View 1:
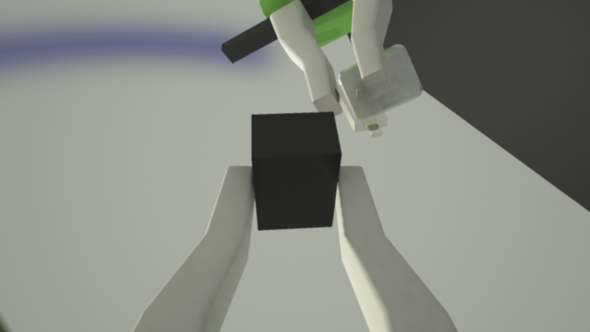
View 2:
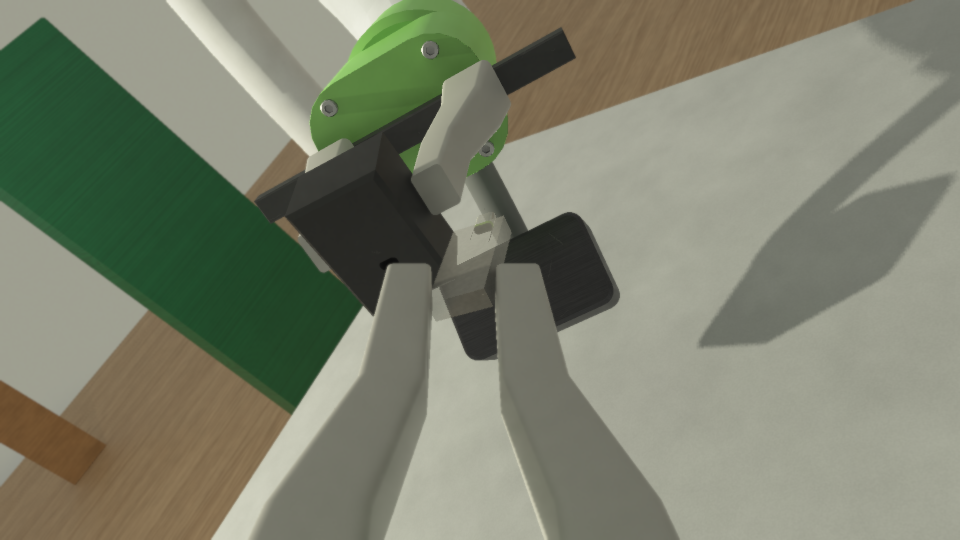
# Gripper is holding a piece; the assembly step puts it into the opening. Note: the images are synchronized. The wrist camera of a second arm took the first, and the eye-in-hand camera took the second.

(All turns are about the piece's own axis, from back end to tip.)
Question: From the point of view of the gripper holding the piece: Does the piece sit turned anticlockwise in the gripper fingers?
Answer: Yes

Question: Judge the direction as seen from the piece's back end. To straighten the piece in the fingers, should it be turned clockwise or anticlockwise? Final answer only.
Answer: Clockwise

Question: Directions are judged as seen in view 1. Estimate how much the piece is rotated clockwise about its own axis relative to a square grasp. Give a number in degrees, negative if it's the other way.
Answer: +25

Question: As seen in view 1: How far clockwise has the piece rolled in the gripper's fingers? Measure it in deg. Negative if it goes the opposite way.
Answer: +25
